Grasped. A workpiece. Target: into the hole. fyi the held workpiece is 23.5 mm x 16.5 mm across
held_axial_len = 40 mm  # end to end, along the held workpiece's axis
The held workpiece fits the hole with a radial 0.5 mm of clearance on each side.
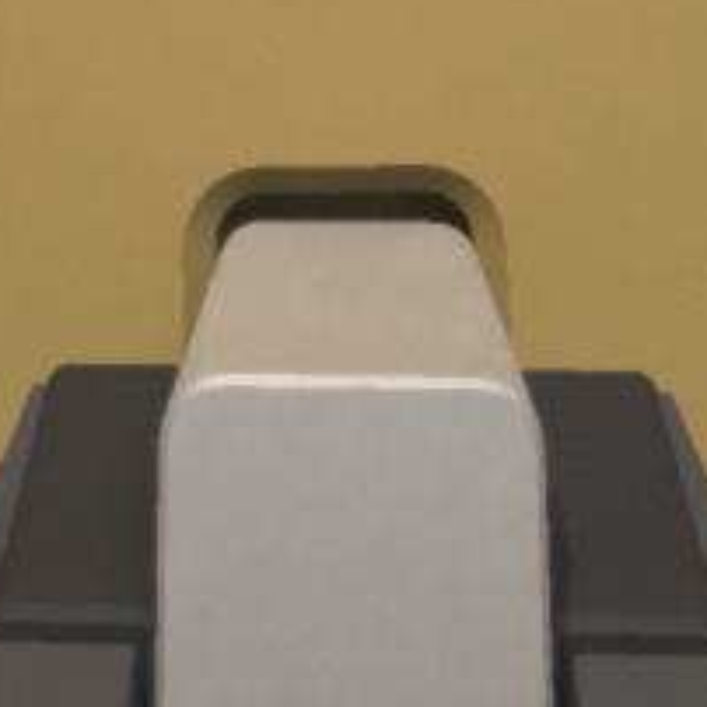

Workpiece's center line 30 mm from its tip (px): [352, 599]
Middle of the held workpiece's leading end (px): [350, 422]
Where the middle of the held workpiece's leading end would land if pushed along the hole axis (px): [350, 396]
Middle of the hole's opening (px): [348, 396]
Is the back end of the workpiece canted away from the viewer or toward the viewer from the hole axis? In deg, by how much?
Toward, 2.2°
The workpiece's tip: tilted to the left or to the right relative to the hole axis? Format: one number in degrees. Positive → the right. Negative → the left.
-0.4
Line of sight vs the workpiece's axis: 14.1°
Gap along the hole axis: 5.4 mm
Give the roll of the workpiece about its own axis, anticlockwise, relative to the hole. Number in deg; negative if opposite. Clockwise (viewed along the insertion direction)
-1.2
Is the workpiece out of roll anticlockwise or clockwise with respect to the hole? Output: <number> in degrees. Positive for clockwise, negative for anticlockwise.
+1.2
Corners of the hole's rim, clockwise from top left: [211, 198], [474, 195], [491, 603], [217, 603]
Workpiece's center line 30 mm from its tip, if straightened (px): [347, 626]
